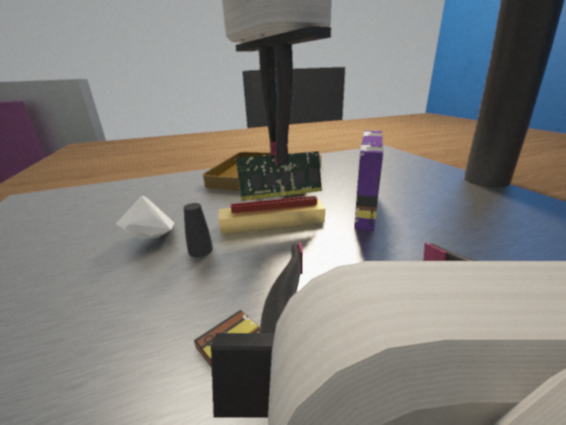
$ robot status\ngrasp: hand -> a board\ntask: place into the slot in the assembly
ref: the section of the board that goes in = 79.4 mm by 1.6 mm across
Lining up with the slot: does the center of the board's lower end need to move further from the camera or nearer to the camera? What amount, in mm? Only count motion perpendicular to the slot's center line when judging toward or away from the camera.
Unclear from this view: probably between 0.0 mm and 10.0 mm further. A closer look or another angle would help.

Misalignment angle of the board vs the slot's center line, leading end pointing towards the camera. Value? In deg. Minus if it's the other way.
19

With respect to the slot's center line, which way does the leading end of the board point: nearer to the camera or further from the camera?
Nearer

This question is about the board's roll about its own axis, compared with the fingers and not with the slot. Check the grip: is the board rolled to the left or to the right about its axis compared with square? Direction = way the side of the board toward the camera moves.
Left

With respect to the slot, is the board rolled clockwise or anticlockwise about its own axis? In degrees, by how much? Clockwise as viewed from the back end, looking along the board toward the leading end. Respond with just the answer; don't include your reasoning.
Anticlockwise, 7°

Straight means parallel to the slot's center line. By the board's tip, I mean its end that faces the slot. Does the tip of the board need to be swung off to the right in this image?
No.

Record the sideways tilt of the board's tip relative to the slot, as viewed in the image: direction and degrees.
Right, 4°
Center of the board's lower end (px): (283, 196)
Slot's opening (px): (274, 200)
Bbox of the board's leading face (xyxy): [242, 191, 320, 201]
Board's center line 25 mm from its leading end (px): (280, 169)
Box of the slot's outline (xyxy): [232, 196, 315, 205]
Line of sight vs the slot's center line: 66°
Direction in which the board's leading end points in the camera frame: [0.11, 0.99, 0.12]
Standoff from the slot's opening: 7.3 mm
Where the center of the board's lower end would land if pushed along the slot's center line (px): (283, 203)
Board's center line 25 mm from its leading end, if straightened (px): (282, 170)
